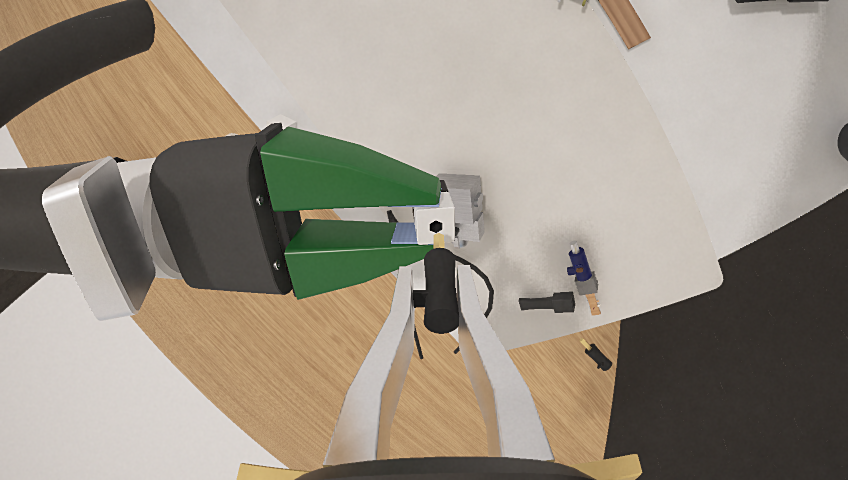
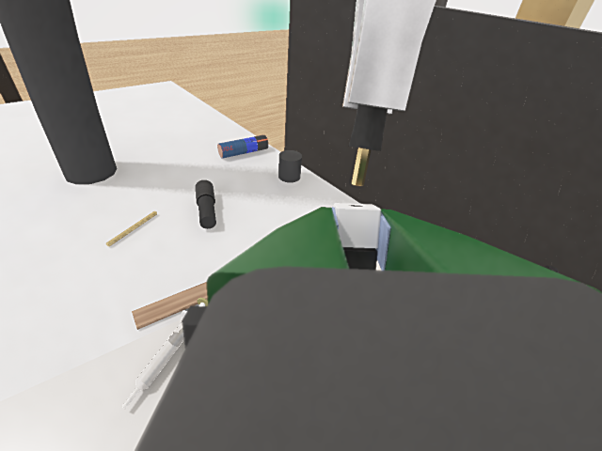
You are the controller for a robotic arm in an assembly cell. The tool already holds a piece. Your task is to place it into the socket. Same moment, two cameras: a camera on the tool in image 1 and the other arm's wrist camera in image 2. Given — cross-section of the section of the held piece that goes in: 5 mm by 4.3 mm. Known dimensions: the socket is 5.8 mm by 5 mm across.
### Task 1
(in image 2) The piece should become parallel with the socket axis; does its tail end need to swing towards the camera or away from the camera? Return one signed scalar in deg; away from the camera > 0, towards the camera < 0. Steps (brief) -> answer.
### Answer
If it were straight, the piece would be seen about 87° from end-on
It's seen about 82° from end-on
Its tail end leans 87 - 82 = 5° towards the camera, so its tip points away from the camera
Answer: 5
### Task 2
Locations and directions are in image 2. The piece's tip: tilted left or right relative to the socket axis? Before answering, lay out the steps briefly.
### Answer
Tip at [357, 184]
20 mm back along its center line: [367, 133]
If it were straight, that would be at [361, 133]
The difference has a component of 6.4 px right
At about 2.61 px/mm, that's 6.4 / 2.61 = 2.5 mm
Its tail end leans asin(2.5 / 20) = 7° that way, so its tip points left
Answer: Left
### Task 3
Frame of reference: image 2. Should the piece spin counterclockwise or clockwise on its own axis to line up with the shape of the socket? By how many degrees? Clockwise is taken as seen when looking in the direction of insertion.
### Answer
0°
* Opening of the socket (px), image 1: [436, 226]
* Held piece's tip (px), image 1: [438, 237]
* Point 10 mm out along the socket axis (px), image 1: [439, 239]
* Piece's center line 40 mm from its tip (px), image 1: [441, 311]
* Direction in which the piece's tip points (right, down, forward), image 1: [0.00, -0.62, 0.79]
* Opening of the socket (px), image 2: [356, 205]
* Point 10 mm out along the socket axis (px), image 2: [357, 181]
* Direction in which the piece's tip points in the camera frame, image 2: [-0.14, 0.95, 0.28]
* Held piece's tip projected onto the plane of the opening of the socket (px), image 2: [356, 205]
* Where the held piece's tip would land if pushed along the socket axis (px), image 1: [436, 226]
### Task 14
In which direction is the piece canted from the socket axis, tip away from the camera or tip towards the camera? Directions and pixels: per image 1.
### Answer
Towards
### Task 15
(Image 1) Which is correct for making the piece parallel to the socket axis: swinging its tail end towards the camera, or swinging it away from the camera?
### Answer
Towards
